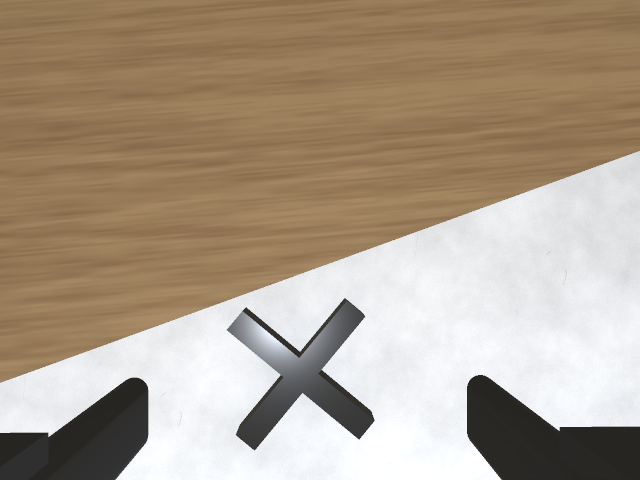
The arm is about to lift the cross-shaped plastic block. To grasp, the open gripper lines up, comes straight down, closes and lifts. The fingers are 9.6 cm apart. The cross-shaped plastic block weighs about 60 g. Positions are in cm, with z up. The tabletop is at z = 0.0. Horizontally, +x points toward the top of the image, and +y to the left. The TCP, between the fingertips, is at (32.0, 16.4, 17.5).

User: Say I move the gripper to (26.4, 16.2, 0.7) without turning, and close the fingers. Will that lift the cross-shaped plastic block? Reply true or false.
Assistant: true

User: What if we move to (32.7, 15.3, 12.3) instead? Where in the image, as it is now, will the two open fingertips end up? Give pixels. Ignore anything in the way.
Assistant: (226, 345) and (443, 343)

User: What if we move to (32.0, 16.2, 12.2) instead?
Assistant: (207, 358) and (423, 357)

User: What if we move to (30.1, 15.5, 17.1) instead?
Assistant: (183, 470) and (491, 466)

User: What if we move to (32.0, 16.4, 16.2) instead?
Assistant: (165, 395) and (451, 393)

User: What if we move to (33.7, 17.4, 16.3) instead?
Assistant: (136, 345) and (424, 344)

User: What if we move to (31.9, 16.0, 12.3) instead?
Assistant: (211, 362) and (429, 361)

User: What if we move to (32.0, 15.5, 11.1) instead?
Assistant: (227, 351) and (430, 349)

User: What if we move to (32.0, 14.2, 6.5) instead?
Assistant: (266, 328) and (427, 328)
